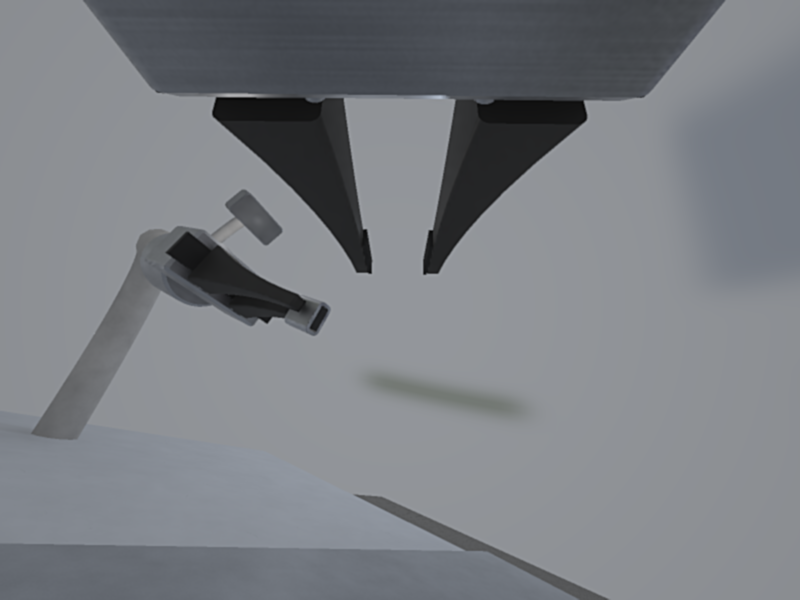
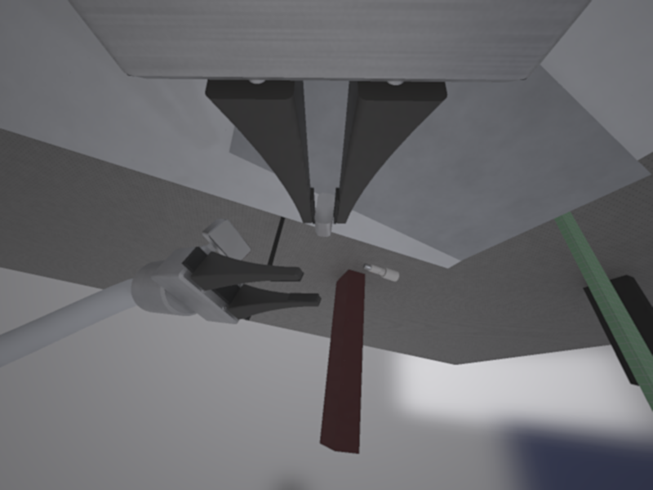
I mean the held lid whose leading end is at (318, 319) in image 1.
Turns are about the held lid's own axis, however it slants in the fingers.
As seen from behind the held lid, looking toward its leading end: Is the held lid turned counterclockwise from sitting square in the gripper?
No
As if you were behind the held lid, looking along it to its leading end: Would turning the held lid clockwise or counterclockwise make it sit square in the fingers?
Counterclockwise
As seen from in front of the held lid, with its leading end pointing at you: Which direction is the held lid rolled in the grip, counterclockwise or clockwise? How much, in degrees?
Counterclockwise, 6°
